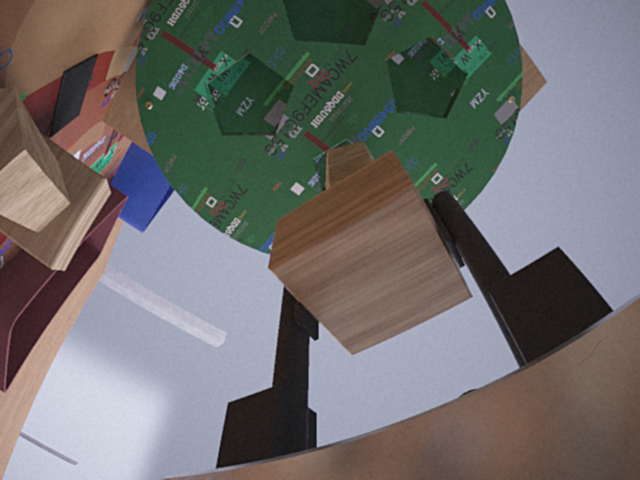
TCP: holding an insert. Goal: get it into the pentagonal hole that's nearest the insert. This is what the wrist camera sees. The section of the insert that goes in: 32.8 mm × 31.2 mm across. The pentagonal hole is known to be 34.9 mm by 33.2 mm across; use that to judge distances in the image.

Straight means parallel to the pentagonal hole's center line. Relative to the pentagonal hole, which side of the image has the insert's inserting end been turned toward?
Right
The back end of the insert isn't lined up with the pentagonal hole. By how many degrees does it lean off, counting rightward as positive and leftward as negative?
-2°
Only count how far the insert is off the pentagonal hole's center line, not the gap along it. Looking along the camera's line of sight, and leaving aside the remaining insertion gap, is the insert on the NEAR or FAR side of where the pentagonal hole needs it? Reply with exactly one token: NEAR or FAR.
NEAR
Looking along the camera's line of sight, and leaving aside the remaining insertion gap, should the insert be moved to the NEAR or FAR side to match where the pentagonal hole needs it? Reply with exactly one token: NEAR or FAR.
FAR
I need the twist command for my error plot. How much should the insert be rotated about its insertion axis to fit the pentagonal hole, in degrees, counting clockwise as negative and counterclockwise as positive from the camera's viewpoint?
16°
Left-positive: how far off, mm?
-4 mm
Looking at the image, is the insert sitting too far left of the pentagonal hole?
No
